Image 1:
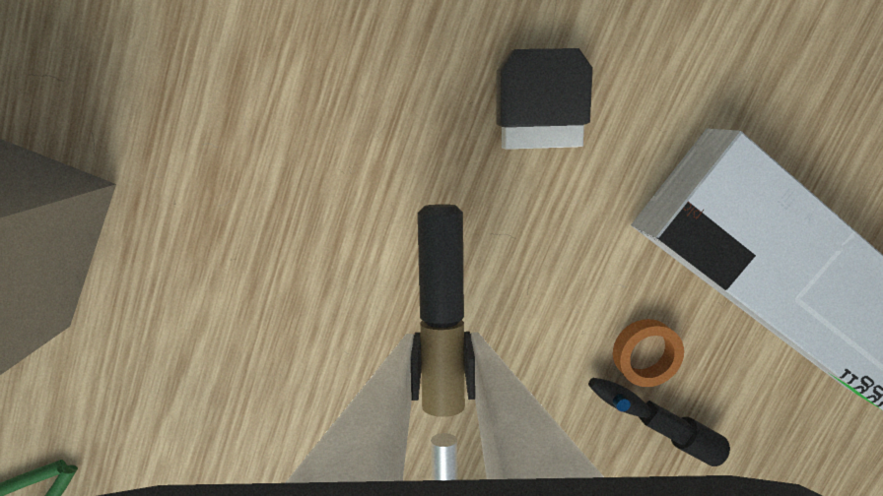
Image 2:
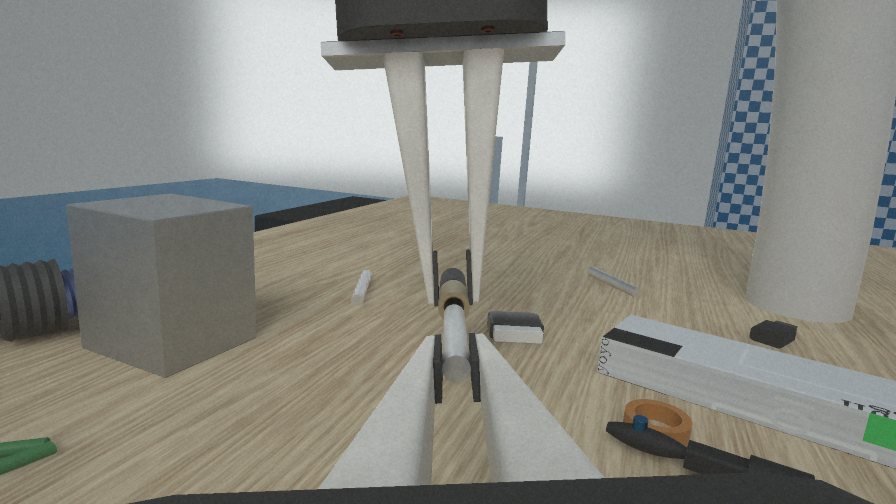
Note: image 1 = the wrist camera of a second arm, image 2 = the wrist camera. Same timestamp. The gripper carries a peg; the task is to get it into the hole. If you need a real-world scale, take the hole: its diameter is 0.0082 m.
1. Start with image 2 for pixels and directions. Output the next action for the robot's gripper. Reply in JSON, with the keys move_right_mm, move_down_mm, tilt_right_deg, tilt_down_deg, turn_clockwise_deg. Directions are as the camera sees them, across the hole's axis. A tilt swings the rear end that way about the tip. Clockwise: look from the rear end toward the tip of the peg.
{"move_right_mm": 0.0, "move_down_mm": 0.0, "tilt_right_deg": 0, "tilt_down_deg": 0, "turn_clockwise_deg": 0}
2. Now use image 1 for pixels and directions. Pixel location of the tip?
x=444, y=439
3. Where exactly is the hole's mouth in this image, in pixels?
x=443, y=406
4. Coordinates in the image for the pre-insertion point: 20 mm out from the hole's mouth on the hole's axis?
x=444, y=468
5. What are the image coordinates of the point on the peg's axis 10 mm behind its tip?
x=444, y=470
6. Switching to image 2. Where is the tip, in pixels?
x=454, y=314
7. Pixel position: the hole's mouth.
x=453, y=307
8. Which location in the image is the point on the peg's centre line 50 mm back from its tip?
x=456, y=359
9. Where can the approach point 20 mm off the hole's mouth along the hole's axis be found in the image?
x=454, y=321
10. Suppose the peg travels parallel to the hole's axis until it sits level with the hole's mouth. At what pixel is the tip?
x=453, y=307
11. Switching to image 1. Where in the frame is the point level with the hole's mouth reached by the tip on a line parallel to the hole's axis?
x=443, y=406
